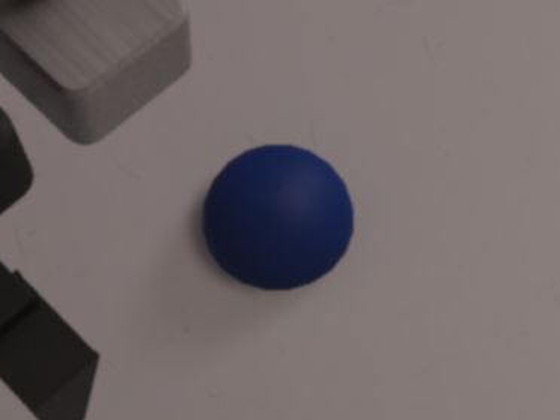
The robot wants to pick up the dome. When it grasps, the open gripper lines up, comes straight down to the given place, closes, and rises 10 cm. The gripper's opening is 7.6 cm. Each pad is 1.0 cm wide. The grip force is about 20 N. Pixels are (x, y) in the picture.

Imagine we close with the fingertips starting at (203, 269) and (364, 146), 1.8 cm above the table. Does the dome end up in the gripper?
No
